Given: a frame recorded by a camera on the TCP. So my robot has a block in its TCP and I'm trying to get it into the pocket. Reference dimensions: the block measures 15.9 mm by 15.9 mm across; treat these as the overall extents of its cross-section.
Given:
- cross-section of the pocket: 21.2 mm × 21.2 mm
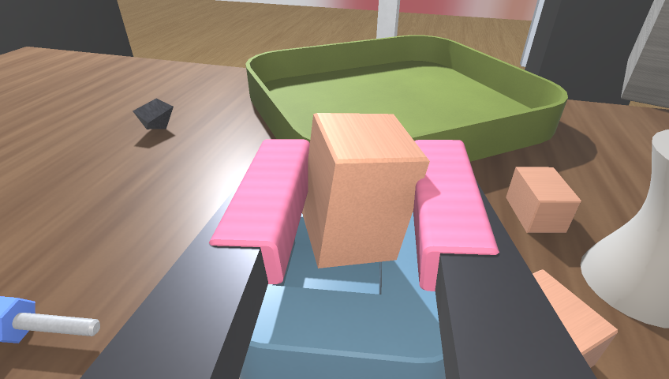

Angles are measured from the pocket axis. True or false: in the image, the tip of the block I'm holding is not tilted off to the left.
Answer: False
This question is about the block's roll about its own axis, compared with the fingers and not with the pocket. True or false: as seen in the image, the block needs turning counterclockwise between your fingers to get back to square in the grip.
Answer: False
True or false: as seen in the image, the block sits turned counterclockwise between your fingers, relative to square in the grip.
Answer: True
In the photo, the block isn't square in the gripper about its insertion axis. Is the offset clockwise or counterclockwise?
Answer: Counterclockwise
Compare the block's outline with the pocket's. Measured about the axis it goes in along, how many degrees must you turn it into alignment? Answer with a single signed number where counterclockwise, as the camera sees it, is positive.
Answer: -21 degrees
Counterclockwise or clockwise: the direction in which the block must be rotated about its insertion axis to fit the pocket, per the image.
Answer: clockwise
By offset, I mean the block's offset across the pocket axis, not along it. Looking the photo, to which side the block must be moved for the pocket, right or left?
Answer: Left
